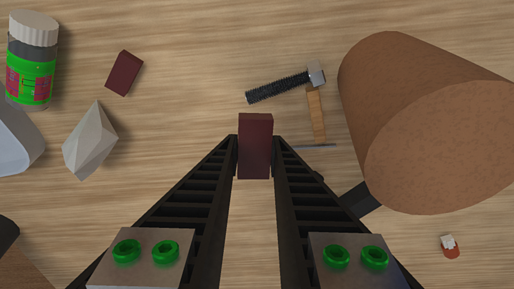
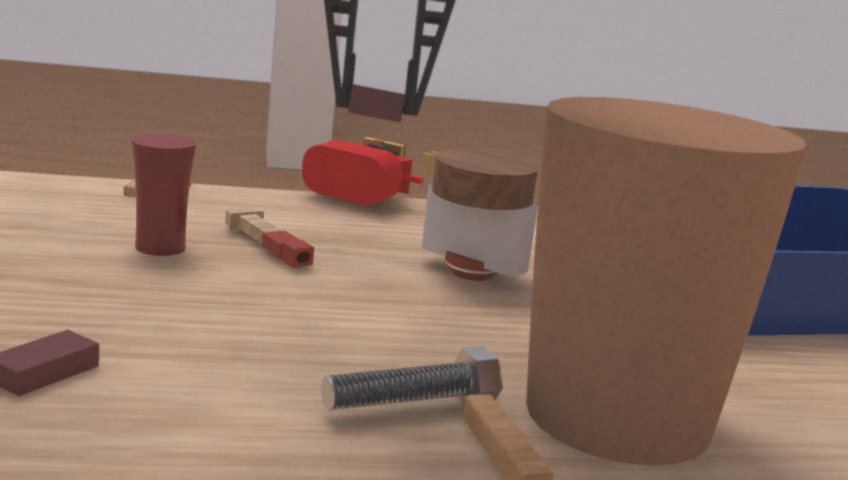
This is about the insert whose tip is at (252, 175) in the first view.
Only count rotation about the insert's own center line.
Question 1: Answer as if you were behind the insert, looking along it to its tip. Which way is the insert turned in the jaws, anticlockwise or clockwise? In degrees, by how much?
Anticlockwise, 5°

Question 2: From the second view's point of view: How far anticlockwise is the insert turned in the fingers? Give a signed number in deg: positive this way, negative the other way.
-5

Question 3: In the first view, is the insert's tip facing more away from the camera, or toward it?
Away

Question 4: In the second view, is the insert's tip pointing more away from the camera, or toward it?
Toward

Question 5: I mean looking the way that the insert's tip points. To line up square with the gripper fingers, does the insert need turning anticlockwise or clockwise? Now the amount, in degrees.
Clockwise, 5°
